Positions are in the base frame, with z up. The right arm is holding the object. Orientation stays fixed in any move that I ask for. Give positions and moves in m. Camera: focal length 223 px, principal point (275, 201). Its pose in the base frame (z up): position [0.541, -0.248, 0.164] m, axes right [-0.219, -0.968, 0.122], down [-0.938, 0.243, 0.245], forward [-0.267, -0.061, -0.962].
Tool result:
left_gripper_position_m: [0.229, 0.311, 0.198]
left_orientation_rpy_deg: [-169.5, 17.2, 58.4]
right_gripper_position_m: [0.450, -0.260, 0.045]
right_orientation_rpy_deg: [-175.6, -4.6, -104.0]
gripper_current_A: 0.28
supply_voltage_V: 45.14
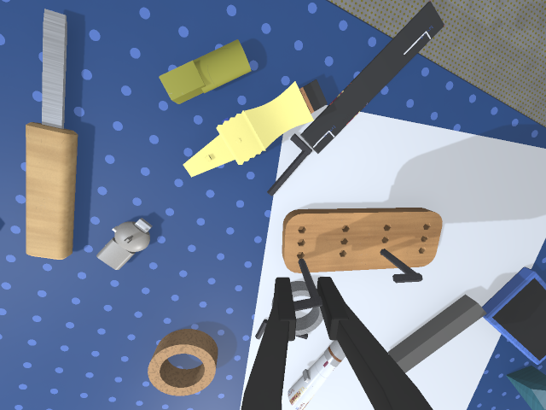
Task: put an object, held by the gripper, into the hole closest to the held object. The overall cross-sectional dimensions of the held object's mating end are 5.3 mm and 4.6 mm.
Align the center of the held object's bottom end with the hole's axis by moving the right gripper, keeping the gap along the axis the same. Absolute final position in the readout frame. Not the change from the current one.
[0.452, -0.261, 0.045]
